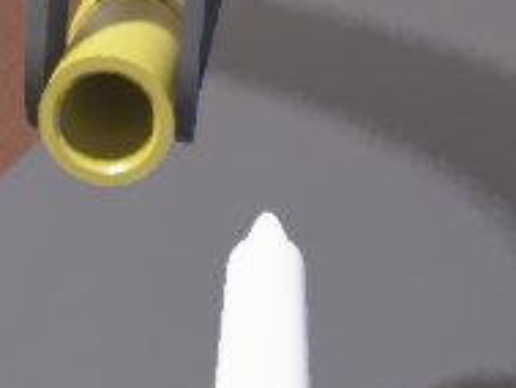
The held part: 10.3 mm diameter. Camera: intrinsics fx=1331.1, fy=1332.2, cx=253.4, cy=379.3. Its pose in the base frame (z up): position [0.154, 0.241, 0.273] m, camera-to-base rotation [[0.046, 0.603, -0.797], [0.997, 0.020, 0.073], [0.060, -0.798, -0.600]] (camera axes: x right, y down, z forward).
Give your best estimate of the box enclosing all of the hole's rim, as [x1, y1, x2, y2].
[57, 74, 154, 168]

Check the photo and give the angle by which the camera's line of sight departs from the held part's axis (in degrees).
19°

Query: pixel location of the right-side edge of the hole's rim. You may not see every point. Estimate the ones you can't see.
(153, 131)

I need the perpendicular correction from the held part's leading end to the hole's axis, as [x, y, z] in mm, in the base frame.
[-3.5, -24.1, 11.6]

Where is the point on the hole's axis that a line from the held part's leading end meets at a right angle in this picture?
(105, 122)

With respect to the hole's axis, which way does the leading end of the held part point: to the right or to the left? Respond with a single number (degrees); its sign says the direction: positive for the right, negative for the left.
1

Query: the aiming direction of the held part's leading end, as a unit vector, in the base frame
[-0.98, 0.08, -0.18]

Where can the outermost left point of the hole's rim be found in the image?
(58, 113)

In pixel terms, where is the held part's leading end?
(268, 209)

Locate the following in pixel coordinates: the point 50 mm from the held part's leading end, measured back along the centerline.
(263, 354)

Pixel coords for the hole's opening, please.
(106, 122)

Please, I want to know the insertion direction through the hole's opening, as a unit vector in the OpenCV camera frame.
[0.01, -0.47, 0.88]

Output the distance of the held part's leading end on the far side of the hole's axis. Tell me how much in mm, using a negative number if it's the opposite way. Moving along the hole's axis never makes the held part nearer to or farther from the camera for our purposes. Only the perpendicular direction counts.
9

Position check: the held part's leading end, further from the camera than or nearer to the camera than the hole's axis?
Further

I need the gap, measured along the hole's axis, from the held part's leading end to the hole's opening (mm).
0 mm

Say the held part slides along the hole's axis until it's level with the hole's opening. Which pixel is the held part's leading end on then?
(268, 209)

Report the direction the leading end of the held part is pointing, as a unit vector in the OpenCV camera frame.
[0.02, -0.45, 0.89]

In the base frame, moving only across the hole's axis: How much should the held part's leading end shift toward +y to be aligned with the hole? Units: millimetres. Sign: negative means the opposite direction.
-24
